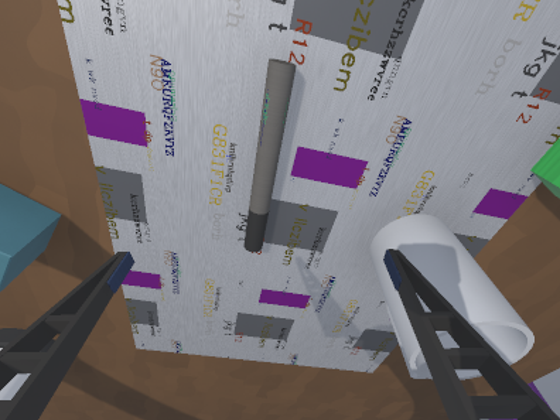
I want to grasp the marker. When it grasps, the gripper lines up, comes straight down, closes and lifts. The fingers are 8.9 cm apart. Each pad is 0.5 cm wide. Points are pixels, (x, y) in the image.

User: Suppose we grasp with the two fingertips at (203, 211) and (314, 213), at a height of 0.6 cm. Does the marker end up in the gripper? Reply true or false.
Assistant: true
